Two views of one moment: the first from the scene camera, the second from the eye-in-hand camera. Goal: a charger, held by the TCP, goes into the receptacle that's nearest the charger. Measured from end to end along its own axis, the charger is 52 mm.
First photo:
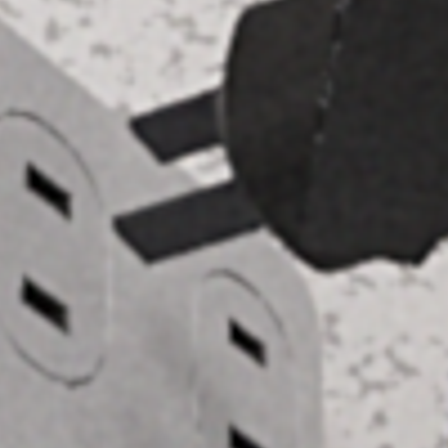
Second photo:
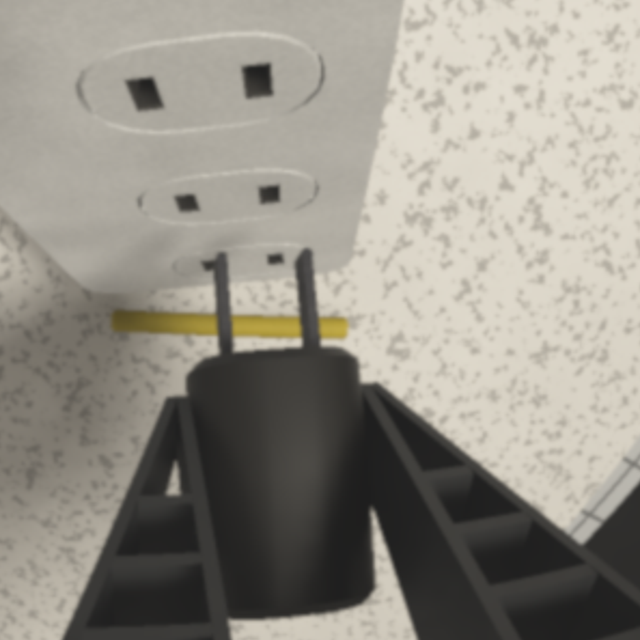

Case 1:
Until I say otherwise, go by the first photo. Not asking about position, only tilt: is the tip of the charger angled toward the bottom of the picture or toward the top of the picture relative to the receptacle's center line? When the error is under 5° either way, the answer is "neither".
neither
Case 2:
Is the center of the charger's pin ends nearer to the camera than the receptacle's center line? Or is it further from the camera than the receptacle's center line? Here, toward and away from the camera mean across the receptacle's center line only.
further
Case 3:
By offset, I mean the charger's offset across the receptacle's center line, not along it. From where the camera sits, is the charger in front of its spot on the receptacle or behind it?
behind
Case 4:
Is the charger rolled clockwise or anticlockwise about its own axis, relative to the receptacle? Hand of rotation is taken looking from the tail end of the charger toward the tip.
clockwise
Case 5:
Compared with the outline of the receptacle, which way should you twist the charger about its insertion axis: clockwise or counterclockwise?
Twist it counterclockwise.
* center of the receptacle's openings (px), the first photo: (47, 247)
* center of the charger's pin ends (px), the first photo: (134, 192)
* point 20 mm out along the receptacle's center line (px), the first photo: (224, 190)
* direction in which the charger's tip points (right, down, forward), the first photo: [-0.79, 0.24, 0.56]
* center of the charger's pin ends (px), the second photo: (261, 255)
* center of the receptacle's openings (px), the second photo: (228, 199)
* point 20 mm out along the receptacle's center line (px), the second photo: (238, 328)
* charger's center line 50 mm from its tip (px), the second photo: (284, 592)
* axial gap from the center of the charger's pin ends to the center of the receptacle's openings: 8.9 mm
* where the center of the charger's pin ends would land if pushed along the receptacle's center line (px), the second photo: (256, 199)
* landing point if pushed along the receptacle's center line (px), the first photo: (58, 217)
